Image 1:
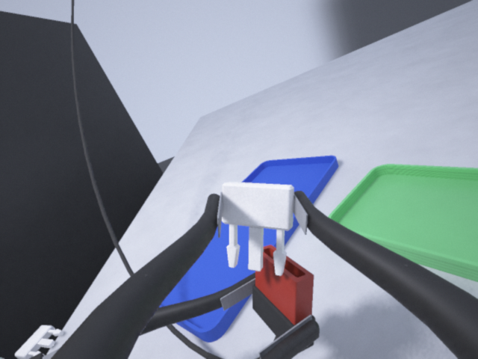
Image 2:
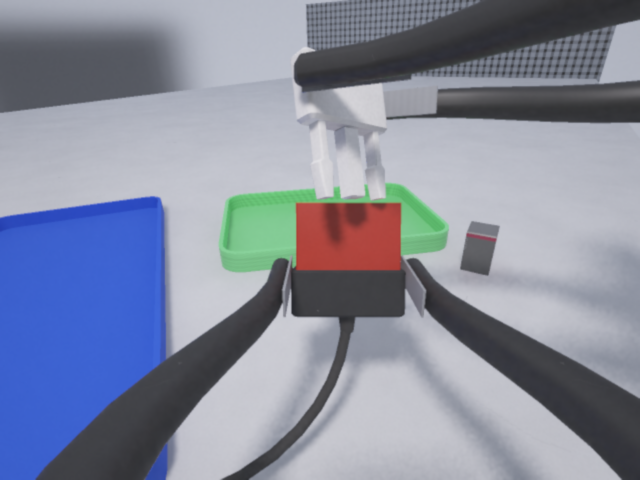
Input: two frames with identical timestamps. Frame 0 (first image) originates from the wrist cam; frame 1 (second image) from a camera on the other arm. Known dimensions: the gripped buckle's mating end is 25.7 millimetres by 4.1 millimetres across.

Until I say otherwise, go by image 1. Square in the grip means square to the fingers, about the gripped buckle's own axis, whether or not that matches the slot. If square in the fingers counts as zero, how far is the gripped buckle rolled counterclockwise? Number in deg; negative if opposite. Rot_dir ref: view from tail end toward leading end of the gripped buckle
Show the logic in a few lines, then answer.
Across its leading end, its midline runs from x=230, y=265 to x=282, y=273
Square in the fingers, that would run from x=228, y=269 to x=282, y=269
So it's rolled about 21° clockwise
So: -21

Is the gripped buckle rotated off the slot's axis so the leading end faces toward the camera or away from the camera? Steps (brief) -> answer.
If it were straight, the gripped buckle would be seen about 58° from end-on
It's seen about 66° from end-on
Its tail end leans 66 - 58 = 8° away from the camera, so its leading end points toward the camera
So: toward

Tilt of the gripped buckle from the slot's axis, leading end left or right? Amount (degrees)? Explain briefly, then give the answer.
Leading end at x=255, y=269
30 mm back along its center line: x=256, y=199
If it were straight, that would be at x=255, y=202
The difference has a component of 1.0 px right
At about 2.46 px/mm, that's 1.0 / 2.46 = 0.4 mm
Its tail end leans asin(0.4 / 30) = 1° that way, so its leading end points left
So: left, 1°

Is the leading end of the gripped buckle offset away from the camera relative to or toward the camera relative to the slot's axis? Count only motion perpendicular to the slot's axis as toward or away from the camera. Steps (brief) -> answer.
Image 1: leading end at x=255, y=269, slot at x=282, y=261
Image 2: leading end at x=353, y=198, slot at x=347, y=203
Let g be the gap along the axis, d the offset away from image 1's camera, and s the offset to the right in image 1
s ≈ -11.5 mm
In image 1 it looks -4.0 mm out along the axis: 0.86 g + 0.5 d + 0.03 s = -4.0
In image 2 it looks 1.6 mm across the axis (right is positive): -0.86 d + 0.51 s = 1.6
Solving: g = 0.8 mm, d = -8.7 mm
So: toward

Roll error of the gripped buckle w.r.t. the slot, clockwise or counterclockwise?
counterclockwise

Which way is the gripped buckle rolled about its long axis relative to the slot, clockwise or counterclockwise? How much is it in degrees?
counterclockwise, 41°
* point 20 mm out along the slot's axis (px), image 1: x=282, y=219
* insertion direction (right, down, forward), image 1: [0.02, 0.97, 0.24]
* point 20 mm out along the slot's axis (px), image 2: x=347, y=137
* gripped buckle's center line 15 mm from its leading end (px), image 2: x=347, y=143
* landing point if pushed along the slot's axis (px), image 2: x=353, y=200
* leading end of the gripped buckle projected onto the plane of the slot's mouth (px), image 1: x=255, y=270
